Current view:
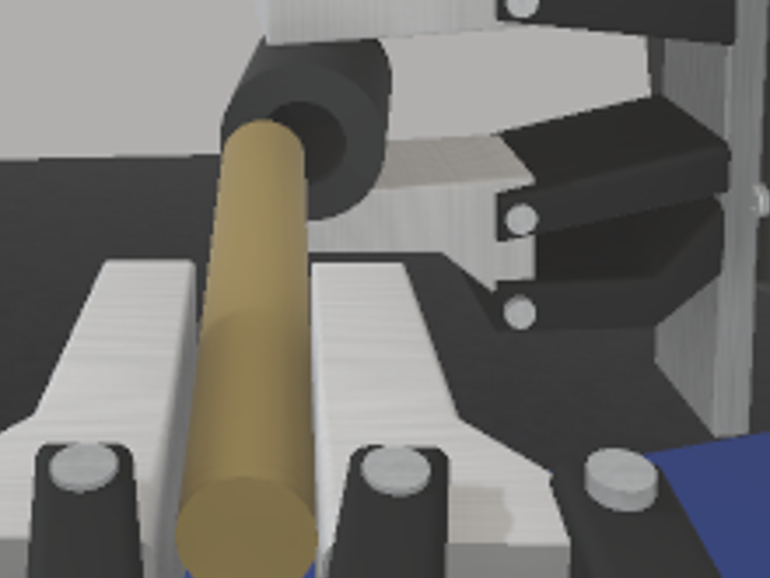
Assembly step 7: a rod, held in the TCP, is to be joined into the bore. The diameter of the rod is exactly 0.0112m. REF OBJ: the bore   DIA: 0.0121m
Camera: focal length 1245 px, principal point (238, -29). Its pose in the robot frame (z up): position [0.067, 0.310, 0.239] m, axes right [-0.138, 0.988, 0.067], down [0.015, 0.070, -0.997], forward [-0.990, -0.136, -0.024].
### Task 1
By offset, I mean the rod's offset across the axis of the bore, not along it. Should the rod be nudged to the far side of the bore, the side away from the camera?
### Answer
No

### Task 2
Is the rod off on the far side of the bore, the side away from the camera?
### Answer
Yes

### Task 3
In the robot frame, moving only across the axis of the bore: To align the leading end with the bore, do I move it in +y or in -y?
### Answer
+y

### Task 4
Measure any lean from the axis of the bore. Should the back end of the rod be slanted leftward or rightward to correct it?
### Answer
It should be slanted leftward.

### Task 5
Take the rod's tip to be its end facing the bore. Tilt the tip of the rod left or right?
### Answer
Right

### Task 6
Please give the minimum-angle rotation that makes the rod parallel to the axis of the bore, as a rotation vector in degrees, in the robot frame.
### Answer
[-1, -2, -6]

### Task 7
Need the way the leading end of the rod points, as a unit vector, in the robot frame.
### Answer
[-0.97, -0.11, 0.23]

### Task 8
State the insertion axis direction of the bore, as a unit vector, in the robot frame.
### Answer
[-0.98, 0.00, 0.20]

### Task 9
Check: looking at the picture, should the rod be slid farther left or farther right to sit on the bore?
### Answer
Farther right
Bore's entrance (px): (302, 143)
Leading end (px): (263, 159)
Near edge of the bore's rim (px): (314, 103)
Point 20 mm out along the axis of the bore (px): (285, 201)
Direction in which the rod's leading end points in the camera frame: [0.04, -0.25, 0.97]
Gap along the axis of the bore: 1.0 mm
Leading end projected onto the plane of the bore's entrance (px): (264, 156)
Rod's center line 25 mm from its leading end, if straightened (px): (235, 236)
